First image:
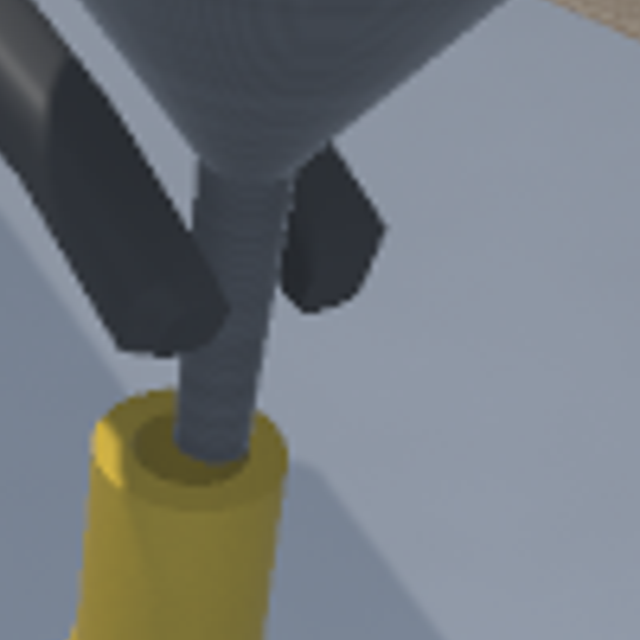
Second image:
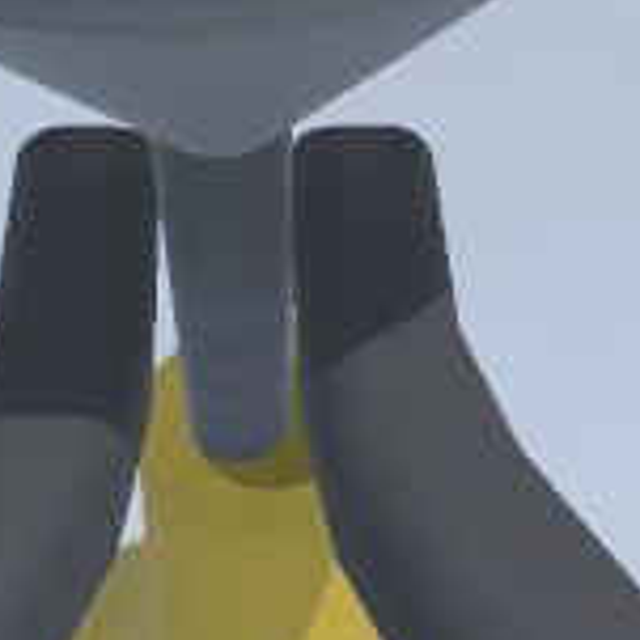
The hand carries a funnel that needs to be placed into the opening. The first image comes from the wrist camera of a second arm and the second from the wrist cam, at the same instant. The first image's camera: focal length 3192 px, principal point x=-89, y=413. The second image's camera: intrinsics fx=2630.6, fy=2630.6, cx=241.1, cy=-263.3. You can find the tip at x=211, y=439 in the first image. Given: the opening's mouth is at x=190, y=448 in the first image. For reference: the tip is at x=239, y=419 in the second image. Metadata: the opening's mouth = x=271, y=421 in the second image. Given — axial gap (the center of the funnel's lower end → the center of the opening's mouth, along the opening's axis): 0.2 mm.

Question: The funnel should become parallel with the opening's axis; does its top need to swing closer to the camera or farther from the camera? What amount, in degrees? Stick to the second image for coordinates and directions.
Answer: 1° farther

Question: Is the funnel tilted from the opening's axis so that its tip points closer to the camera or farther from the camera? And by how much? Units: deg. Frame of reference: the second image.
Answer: 1° farther
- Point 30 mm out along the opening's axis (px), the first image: x=228, y=103
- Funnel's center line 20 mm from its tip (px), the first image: x=240, y=212
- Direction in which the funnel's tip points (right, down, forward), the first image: [-0.05, 0.79, 0.60]
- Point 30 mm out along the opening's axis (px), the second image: x=266, y=18
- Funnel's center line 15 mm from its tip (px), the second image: x=227, y=235
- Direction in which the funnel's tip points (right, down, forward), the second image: [0.04, 0.77, 0.63]
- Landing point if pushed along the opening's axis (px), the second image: x=239, y=422
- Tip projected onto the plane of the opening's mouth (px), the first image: x=210, y=442
